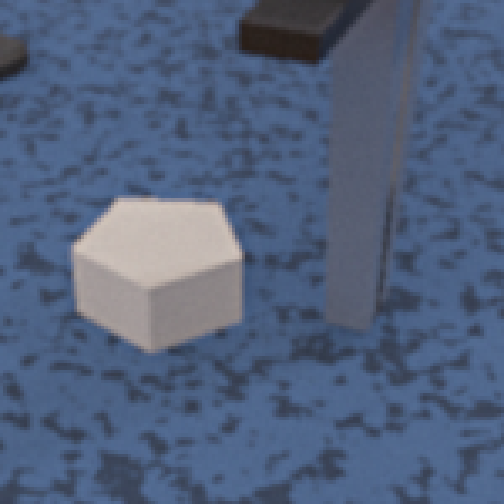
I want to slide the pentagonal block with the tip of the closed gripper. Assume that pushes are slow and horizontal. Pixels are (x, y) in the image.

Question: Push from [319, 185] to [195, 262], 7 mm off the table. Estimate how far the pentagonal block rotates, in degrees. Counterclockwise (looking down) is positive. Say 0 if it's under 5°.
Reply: 0
